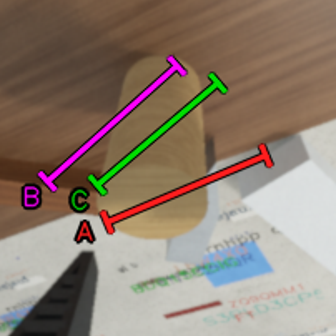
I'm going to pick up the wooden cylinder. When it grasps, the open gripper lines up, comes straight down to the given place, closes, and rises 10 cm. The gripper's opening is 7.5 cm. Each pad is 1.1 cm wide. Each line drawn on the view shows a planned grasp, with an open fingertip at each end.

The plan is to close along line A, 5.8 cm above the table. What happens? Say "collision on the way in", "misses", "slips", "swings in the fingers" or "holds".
holds
